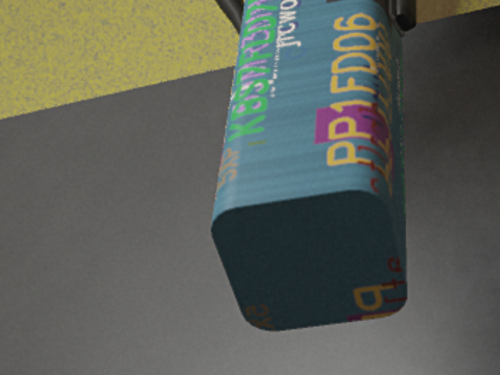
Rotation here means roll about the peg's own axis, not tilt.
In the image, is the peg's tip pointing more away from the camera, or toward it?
toward

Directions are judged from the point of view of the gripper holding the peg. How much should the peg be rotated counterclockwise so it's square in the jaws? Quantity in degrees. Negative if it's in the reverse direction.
-18

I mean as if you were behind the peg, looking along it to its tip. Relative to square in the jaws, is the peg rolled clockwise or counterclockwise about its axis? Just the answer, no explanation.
counterclockwise

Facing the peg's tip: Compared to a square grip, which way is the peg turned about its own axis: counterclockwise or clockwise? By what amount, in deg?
clockwise, 18 degrees

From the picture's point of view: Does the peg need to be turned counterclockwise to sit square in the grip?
yes
